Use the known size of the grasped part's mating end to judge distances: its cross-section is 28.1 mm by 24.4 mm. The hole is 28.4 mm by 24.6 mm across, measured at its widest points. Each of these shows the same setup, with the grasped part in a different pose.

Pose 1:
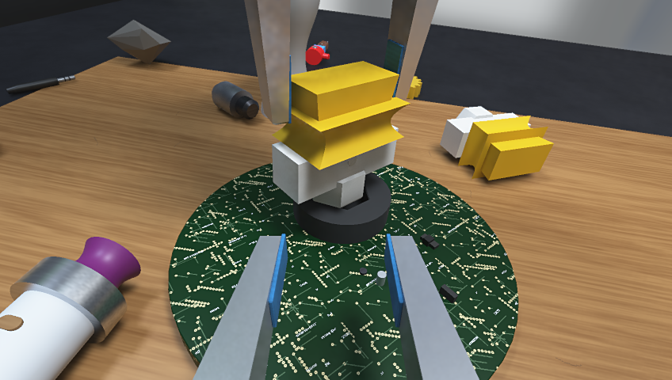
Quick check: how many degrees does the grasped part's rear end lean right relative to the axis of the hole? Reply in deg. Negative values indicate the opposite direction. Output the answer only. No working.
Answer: -1.1

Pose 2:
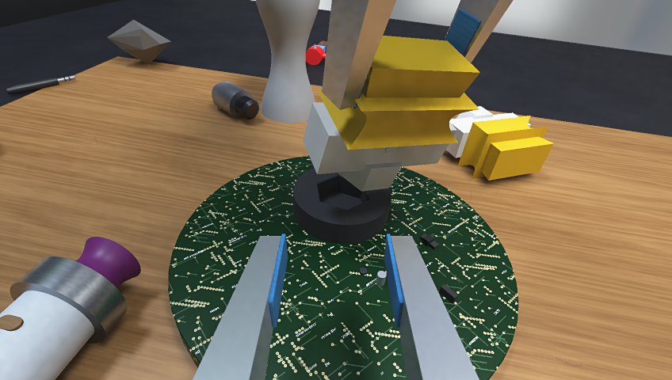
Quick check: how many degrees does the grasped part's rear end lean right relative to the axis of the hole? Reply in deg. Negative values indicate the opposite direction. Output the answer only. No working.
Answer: 10.5
